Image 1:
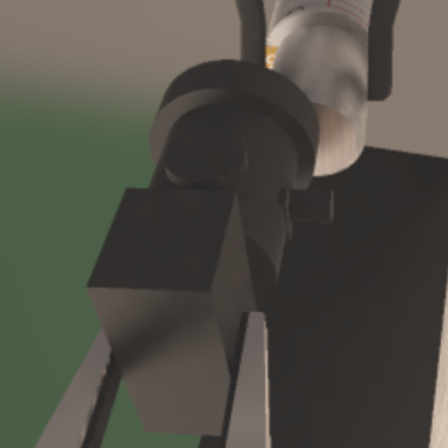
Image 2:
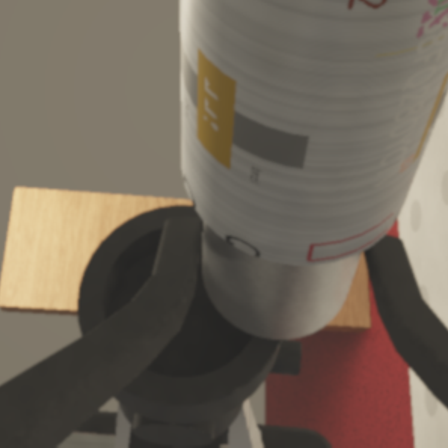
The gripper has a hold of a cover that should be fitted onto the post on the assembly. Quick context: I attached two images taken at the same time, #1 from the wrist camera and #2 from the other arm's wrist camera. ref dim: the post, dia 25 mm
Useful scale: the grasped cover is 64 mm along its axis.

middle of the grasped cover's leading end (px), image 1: [241, 125]
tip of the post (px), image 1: [310, 139]
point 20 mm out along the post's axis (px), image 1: [301, 198]
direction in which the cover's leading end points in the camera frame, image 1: [0.05, -0.69, 0.72]
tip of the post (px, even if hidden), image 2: [275, 273]
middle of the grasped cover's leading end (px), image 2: [182, 296]
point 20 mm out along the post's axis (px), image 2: [266, 322]
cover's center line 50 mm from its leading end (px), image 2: [181, 387]
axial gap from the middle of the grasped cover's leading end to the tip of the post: 1.7 mm
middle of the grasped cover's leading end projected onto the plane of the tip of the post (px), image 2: [182, 292]
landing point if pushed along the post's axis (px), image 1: [242, 121]
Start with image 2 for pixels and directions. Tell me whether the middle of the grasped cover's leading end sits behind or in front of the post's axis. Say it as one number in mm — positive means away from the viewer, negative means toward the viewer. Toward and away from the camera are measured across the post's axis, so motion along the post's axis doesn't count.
-5.0
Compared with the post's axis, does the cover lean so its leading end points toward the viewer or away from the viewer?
toward
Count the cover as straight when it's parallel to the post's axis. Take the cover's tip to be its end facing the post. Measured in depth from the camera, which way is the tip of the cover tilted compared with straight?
Toward the camera
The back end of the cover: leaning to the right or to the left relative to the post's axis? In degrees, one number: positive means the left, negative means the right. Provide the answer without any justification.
1
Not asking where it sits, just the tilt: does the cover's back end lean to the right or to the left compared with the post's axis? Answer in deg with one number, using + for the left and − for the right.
1
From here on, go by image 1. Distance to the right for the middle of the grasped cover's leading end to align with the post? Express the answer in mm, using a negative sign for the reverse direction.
16.1
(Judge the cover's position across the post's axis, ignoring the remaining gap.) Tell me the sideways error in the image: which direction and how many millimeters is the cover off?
Left, 16.1 mm
